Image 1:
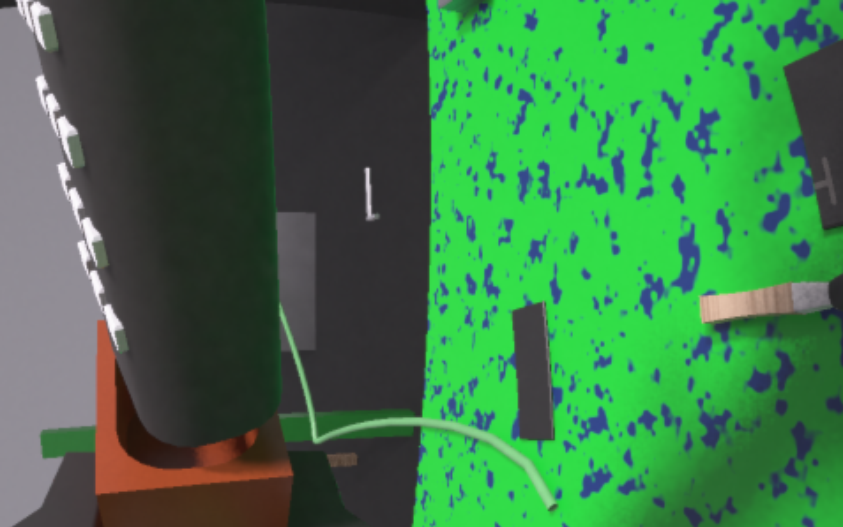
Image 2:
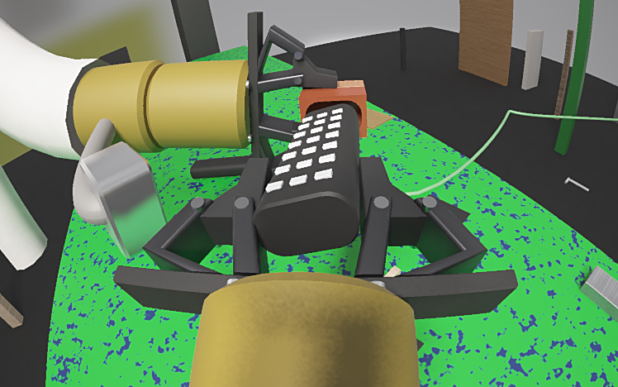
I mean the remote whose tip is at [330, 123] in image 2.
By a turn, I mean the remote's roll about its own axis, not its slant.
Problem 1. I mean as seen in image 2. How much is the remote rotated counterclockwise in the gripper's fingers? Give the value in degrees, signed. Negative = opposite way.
16
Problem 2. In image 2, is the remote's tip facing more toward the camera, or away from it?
Away
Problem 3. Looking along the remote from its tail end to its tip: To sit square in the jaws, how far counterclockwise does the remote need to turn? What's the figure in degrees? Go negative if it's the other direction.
-16
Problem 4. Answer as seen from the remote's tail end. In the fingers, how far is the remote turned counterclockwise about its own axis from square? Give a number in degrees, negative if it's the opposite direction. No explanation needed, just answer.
16
